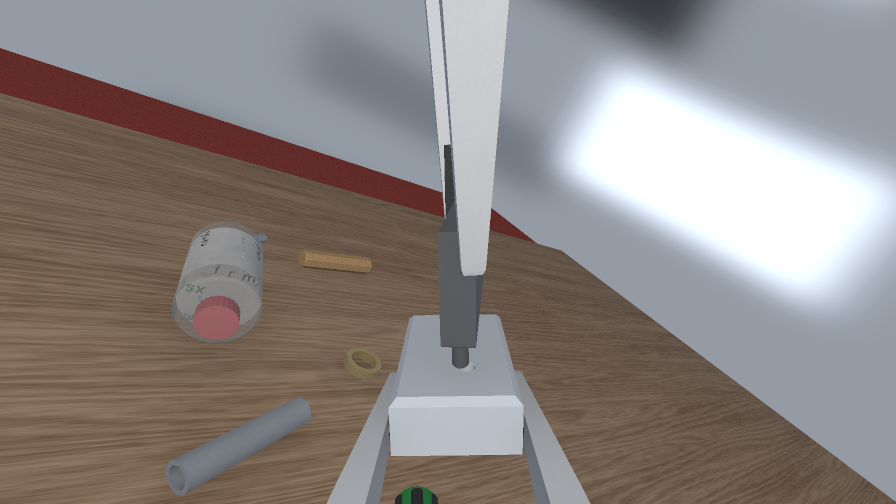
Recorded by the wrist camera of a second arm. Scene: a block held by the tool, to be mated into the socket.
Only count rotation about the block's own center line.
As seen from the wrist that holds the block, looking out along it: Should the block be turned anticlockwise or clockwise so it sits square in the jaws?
Anticlockwise
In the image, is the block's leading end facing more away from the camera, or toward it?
Away
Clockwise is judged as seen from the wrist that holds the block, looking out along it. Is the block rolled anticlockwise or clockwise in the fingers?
Clockwise
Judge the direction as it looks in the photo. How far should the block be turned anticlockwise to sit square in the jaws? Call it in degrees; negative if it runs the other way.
11.2
